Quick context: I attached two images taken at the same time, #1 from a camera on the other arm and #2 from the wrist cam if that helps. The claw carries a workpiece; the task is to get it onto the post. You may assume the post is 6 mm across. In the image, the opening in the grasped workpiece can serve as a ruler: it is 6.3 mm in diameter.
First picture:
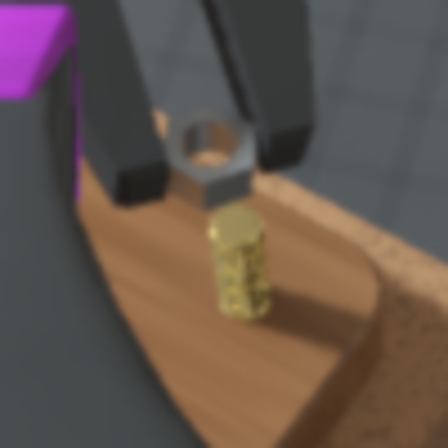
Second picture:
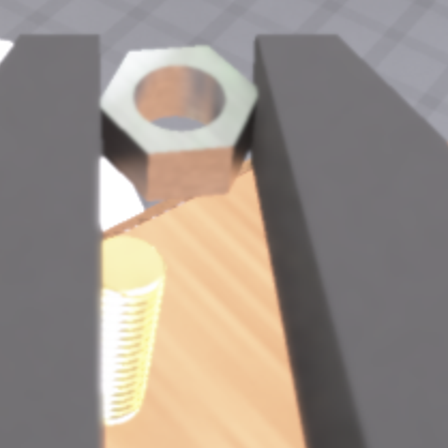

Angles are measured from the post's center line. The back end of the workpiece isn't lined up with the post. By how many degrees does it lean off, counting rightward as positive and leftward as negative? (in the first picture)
+4°
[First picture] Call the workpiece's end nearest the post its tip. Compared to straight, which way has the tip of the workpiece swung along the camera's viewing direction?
Toward the camera
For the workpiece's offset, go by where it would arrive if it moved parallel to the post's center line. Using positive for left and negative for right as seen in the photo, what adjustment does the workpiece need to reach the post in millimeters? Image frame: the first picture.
-2.1 mm
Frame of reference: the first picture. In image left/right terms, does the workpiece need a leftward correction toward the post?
No
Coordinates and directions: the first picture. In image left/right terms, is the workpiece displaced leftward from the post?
Yes
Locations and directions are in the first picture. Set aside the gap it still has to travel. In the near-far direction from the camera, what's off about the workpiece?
It's too near the camera.
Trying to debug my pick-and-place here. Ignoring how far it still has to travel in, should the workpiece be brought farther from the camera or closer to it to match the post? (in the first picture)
Farther
